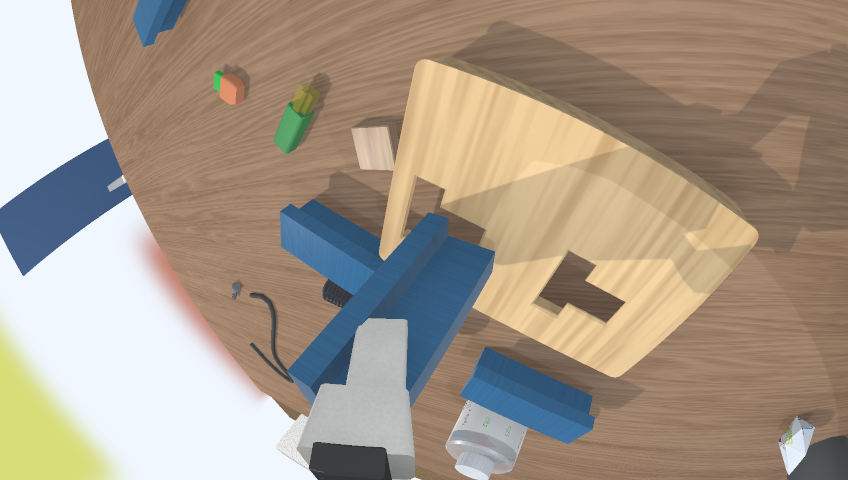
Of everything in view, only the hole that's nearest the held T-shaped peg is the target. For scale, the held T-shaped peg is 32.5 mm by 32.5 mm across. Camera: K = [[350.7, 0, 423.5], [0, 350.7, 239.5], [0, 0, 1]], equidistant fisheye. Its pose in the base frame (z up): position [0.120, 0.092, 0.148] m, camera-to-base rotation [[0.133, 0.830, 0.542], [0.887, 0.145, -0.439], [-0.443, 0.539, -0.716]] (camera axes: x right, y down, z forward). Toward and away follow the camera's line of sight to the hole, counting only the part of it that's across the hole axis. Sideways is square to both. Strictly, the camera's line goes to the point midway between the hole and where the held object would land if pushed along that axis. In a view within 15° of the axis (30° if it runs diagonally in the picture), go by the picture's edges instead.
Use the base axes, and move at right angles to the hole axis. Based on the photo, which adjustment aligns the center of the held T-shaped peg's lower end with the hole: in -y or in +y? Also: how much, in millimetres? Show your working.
Move right ≈ -13.0 mm, along [0.56, 0.83, 0.00]
Move away from the camera ≈ -2.7 mm, along [0.83, -0.56, 0.00]
y: -13.0 × 0.83 + -2.7 × -0.56 = -9.3 mm
So: -y, 9.3 mm

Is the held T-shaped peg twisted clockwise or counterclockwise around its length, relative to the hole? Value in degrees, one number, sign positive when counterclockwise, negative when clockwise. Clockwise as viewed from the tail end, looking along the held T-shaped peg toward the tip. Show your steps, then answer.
Across its tip, its midline runs from (429, 240) to (493, 262)
Matched to the hole, that would run from (429, 234) to (492, 267)
So it's rolled about 13° counterclockwise
So: +13

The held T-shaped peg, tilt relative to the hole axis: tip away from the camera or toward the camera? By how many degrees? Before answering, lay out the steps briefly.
If it were straight, the held T-shaped peg would be seen about 42° from end-on
It's seen about 47° from end-on
Its tail end leans 47 - 42 = 5° away from the camera, so its tip points toward the camera
So: toward, 5°

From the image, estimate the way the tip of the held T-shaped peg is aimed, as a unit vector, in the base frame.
[-0.06, 0.06, -1.00]

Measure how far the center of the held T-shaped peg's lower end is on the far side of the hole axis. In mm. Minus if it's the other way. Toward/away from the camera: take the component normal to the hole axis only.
+2.7

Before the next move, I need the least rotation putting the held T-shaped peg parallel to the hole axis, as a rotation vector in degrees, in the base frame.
[-3, -4, 0]

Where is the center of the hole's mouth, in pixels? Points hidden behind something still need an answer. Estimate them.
(442, 226)

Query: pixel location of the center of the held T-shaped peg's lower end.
(460, 250)

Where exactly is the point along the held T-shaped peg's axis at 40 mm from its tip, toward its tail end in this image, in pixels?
(416, 313)

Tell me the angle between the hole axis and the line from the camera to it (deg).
41°

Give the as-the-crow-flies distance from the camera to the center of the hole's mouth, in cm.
16.1 cm

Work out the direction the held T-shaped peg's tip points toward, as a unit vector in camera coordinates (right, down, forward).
[0.49, -0.58, 0.65]

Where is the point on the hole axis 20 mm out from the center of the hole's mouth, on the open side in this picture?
(423, 251)

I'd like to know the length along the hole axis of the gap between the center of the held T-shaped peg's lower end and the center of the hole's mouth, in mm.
3.4 mm

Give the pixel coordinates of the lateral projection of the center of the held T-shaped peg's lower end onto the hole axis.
(439, 230)

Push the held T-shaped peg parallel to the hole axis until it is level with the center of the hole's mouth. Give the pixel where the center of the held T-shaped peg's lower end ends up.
(463, 246)

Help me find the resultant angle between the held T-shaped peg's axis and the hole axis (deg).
5°
